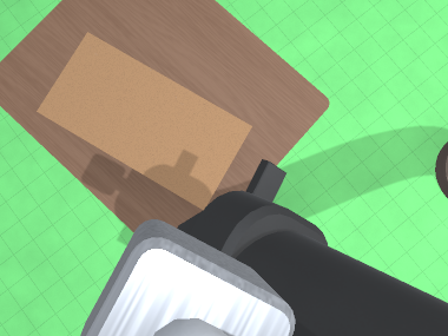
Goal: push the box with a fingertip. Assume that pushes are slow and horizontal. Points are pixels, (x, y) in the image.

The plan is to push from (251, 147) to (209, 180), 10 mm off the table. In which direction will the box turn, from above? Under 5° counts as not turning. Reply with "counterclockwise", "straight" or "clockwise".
clockwise
